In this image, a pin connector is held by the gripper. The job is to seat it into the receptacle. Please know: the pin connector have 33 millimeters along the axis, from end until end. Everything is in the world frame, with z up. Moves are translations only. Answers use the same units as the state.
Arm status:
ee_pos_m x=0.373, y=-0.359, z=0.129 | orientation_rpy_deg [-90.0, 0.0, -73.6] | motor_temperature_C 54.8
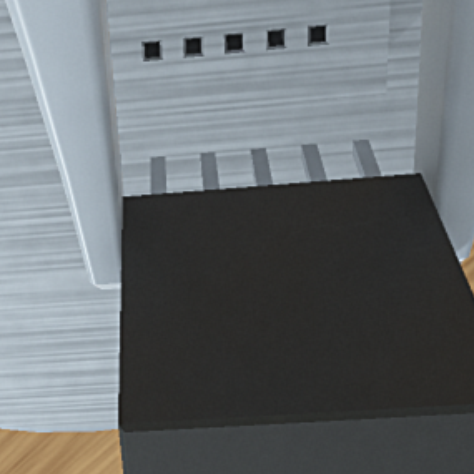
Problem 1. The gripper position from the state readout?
x=0.373, y=-0.359, z=0.129
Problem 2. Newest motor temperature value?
54.8 C
